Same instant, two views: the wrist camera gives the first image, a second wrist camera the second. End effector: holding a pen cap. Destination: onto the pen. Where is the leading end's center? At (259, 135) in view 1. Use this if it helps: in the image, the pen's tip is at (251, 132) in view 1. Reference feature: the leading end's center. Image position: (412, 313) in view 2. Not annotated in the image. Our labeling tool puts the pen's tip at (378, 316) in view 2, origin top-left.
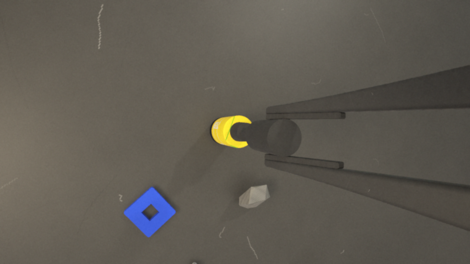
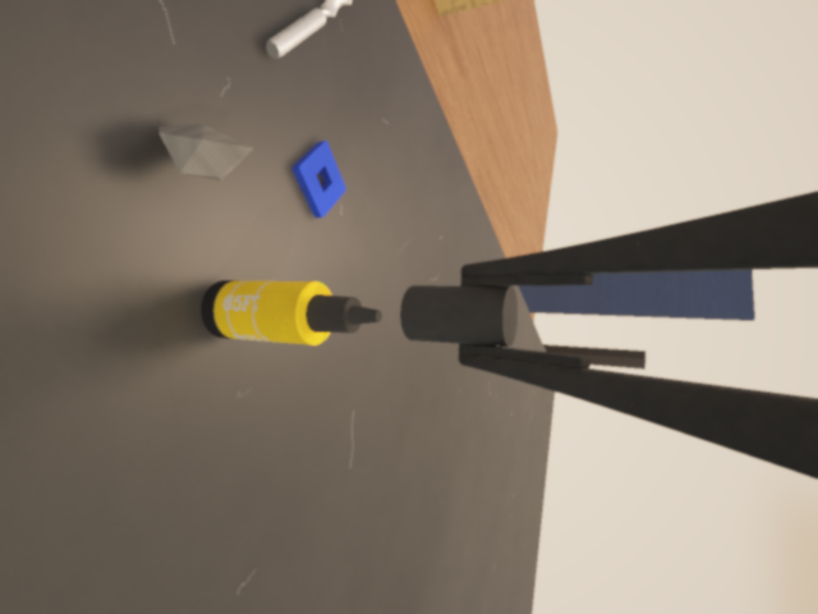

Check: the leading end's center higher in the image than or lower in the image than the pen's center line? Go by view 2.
Higher

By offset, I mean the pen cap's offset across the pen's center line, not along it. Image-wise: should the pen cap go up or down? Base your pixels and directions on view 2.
Down

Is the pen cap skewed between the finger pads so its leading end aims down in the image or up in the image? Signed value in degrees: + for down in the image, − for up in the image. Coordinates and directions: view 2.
0.2

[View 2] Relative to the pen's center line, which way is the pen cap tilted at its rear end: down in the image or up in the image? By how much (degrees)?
Up, 0.2°

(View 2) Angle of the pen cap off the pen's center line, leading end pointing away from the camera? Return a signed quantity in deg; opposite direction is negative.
0.0

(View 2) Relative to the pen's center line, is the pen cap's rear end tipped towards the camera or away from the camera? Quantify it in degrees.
0.0°
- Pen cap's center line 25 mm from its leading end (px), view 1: (281, 137)
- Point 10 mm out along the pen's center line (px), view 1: (258, 132)
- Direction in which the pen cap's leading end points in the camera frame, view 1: [-0.29, -0.02, 0.96]
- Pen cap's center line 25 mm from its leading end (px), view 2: (499, 316)
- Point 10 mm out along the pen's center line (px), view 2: (409, 317)
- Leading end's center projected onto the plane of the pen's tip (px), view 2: (378, 311)
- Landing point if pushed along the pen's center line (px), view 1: (252, 134)
